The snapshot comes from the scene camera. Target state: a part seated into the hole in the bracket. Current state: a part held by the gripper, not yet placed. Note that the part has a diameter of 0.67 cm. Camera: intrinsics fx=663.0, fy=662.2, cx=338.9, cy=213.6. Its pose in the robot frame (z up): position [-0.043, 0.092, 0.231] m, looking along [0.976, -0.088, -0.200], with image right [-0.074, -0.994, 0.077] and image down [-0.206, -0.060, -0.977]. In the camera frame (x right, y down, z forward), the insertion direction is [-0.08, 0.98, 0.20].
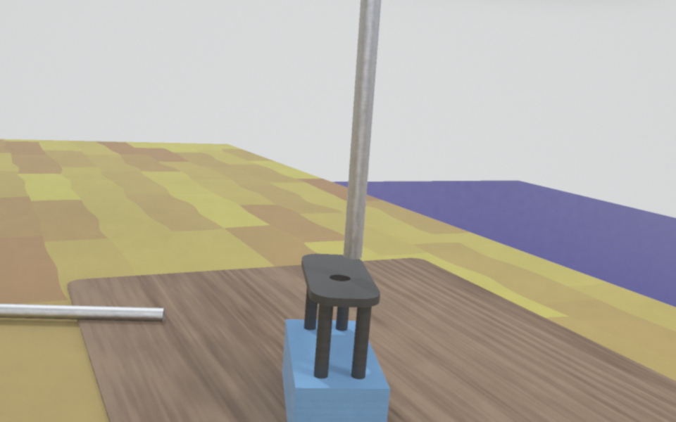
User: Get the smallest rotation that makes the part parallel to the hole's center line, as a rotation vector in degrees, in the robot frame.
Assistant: [1, 6, 0]
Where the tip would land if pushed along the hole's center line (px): [350, 277]

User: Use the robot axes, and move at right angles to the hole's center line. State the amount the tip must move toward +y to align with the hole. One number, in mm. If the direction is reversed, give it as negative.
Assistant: 4.1
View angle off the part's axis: 69 deg
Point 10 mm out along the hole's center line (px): [342, 251]

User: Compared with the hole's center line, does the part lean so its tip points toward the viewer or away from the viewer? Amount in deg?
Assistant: Away, 6 deg

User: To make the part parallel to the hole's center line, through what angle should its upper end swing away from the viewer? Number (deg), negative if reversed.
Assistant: 6

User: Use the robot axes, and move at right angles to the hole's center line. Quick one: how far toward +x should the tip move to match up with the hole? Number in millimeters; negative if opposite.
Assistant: -1.4
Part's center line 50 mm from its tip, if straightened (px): [364, 116]

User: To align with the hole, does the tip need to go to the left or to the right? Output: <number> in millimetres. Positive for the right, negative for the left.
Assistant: -3.9

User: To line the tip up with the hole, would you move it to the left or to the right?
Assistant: Left
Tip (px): [352, 256]
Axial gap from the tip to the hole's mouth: 8.1 mm
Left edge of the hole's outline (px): [329, 277]
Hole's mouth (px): [339, 277]

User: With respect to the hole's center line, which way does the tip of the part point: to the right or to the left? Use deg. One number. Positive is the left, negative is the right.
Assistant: -1

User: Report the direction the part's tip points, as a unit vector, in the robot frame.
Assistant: [0.10, -0.02, -0.99]
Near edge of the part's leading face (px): [352, 259]
